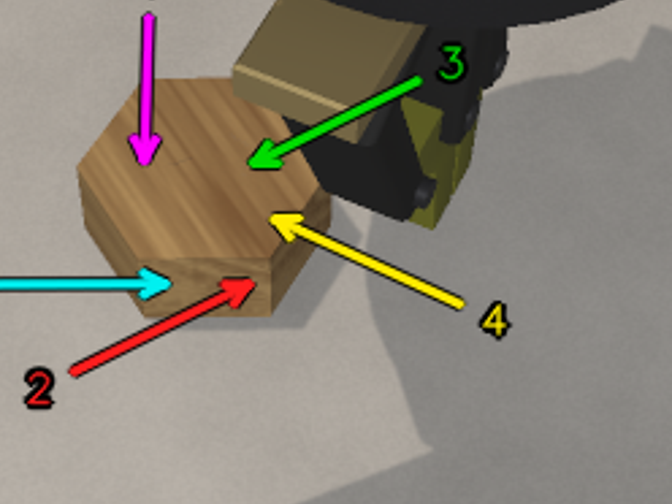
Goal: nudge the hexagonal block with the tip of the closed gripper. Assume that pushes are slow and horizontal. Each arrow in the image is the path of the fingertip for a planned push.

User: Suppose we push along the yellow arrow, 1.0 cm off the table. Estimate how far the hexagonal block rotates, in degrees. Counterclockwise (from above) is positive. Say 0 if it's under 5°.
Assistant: 0
